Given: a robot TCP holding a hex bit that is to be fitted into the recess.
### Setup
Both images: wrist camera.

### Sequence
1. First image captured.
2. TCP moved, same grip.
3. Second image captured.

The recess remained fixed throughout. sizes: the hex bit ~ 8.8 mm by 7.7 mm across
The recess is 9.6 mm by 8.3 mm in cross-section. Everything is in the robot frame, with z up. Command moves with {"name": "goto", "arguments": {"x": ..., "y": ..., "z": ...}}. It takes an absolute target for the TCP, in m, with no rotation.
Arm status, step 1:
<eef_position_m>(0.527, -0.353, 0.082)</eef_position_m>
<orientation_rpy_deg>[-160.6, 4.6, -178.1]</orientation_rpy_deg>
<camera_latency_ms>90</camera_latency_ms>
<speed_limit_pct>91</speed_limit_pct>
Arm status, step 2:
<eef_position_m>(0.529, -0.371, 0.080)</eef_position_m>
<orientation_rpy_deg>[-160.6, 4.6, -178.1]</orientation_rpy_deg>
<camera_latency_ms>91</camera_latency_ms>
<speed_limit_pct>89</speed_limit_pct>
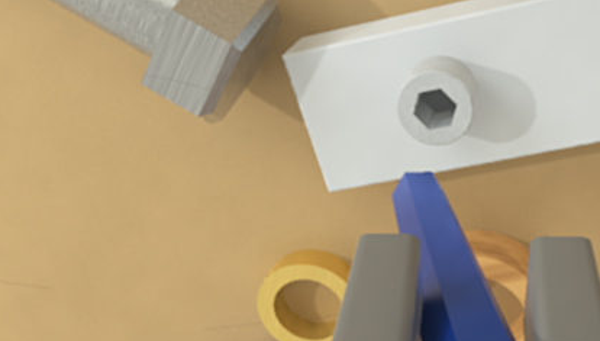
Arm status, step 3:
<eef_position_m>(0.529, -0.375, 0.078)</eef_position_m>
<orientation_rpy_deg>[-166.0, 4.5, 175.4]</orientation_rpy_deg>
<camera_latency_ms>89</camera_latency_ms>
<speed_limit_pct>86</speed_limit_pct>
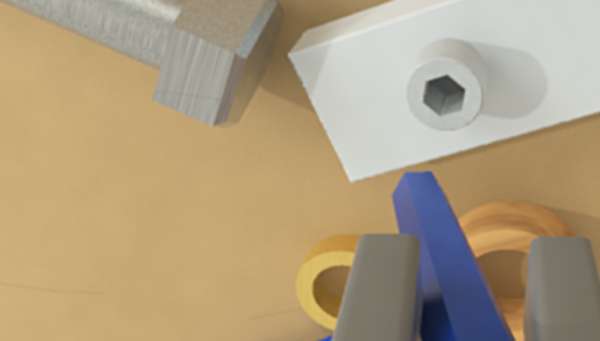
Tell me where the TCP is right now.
(0.529, -0.375, 0.078)

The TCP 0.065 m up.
{"name": "goto", "arguments": {"x": 0.529, "y": -0.375, "z": 0.143}}

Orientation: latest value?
[-166.0, 4.5, 175.4]

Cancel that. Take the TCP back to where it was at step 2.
{"name": "goto", "arguments": {"x": 0.529, "y": -0.371, "z": 0.080}}
